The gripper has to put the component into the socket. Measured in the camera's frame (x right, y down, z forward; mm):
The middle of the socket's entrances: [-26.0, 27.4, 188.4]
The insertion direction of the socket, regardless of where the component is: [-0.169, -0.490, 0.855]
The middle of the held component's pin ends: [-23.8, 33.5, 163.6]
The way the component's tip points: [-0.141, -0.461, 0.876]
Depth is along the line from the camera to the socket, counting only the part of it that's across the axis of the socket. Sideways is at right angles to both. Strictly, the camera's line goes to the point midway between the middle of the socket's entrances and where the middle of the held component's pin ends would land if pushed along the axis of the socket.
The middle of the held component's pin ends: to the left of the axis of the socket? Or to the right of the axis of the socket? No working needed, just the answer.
Left
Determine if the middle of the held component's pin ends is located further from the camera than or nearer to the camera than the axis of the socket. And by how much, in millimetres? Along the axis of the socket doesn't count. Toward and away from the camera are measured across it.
Nearer, 7.0 mm
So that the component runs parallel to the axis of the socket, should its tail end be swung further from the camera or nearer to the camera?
Further
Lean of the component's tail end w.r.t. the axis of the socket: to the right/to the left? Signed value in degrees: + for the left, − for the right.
2
